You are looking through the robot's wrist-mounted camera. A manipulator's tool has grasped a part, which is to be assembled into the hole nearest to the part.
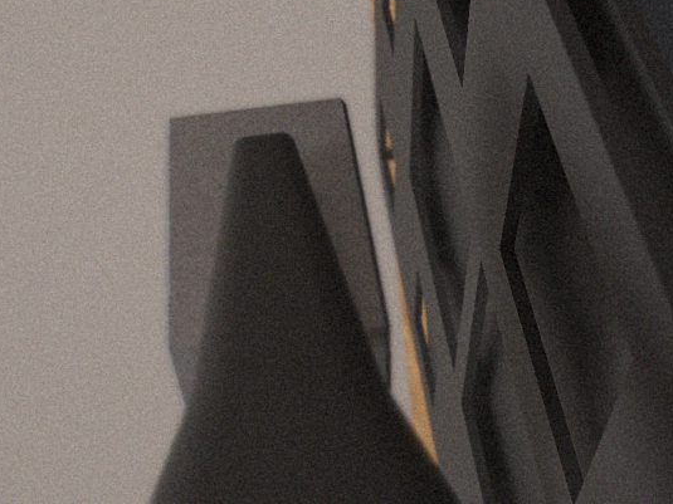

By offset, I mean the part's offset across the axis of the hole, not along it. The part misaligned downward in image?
No
